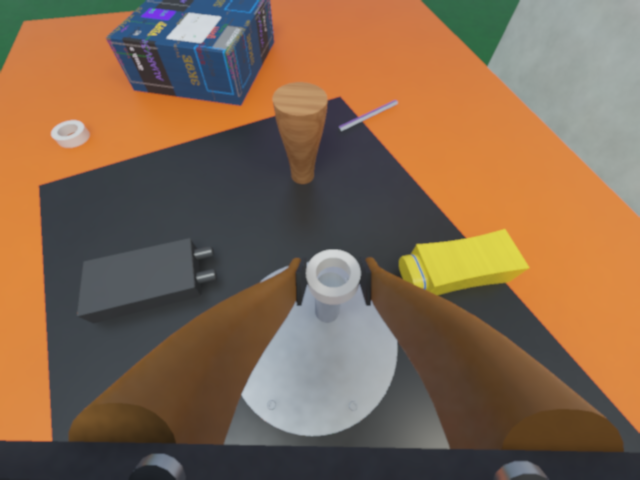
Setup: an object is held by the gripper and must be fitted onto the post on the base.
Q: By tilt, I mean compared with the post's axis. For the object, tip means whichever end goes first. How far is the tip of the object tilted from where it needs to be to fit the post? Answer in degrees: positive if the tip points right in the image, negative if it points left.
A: +5°
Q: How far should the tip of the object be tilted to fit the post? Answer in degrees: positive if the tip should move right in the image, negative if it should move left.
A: -5°
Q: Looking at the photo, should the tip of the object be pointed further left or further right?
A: It should be pointed further left.
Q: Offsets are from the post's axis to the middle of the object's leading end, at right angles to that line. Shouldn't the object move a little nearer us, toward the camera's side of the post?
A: Yes
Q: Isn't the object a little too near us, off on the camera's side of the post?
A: No
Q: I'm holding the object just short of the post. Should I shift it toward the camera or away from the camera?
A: I should shift it toward the camera.
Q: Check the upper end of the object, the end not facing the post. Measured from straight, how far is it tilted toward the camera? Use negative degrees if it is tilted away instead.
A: -5°
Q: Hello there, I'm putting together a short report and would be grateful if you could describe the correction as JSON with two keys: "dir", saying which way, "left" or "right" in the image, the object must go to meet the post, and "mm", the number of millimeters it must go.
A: {"dir": "left", "mm": 0.9}
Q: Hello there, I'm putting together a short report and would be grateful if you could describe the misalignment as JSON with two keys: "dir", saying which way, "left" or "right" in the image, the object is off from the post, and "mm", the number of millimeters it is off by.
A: {"dir": "right", "mm": 0.9}
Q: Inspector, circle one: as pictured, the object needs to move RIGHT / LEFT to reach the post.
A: Left
